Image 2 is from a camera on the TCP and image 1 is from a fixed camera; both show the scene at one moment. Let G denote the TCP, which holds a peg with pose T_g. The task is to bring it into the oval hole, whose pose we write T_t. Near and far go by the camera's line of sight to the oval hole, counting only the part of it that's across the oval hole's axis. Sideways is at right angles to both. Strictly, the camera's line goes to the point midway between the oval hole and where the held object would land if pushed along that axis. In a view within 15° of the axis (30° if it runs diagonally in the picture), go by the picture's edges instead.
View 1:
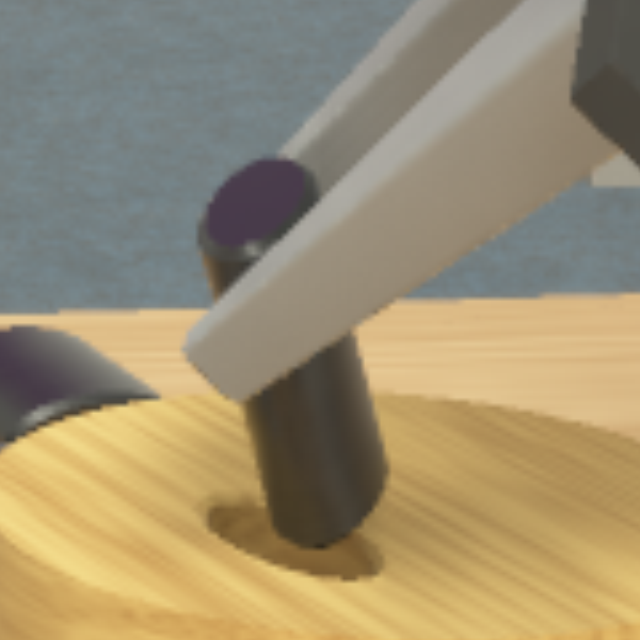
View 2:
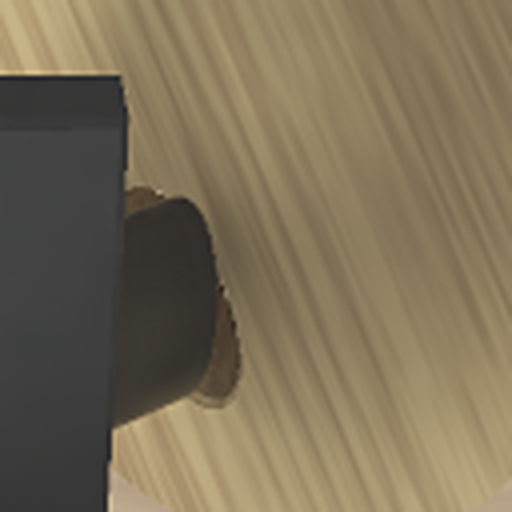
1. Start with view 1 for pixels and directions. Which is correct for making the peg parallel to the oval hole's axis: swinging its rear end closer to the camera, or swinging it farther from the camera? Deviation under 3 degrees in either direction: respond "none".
farther

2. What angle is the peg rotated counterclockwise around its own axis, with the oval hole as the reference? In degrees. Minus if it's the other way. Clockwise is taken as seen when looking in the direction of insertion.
-37.3

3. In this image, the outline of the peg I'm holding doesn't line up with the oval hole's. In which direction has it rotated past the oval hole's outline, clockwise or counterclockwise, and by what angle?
Clockwise, 37.3°.

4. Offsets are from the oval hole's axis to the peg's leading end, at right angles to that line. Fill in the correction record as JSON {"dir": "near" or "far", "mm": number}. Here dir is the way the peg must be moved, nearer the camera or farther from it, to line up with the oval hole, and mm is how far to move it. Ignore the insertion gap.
{"dir": "near", "mm": 2.7}

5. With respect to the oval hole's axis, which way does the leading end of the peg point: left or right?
right

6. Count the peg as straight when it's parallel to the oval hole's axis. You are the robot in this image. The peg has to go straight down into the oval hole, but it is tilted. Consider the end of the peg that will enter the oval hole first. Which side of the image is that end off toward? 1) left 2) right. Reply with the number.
2

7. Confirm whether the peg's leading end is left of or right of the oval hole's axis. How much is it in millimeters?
right, 4.5 mm

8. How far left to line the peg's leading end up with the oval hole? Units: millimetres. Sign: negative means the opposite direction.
4.5
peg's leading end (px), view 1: (331, 498)
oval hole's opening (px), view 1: (289, 535)
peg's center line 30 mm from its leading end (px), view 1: (269, 258)
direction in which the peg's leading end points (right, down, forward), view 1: [0.29, 0.92, 0.28]
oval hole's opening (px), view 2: (173, 296)
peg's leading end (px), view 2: (187, 297)
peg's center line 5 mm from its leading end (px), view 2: (154, 311)
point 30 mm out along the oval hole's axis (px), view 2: (13, 383)
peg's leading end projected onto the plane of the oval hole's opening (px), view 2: (205, 287)
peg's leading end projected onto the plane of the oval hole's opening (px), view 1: (330, 530)
